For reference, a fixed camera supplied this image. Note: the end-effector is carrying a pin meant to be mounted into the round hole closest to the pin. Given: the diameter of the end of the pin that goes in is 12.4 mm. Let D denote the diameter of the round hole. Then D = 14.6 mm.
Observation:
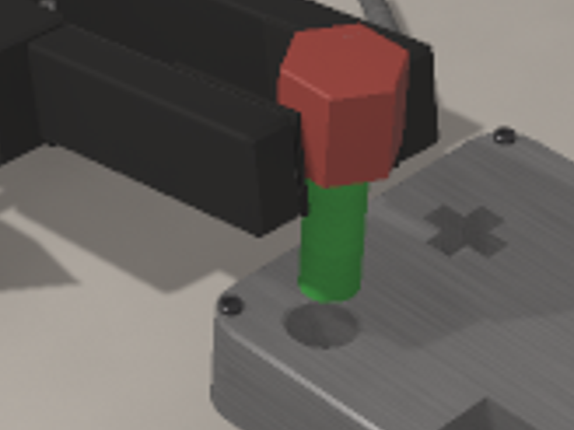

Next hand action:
It's lined up and straight, so slide it straight in.
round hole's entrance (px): (322, 322)
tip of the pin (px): (329, 282)
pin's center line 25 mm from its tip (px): (336, 182)
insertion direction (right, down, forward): [-0.04, 0.75, 0.66]
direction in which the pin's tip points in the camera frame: [-0.03, 0.75, 0.66]
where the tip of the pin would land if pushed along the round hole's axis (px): (325, 324)
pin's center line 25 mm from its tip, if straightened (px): (338, 182)
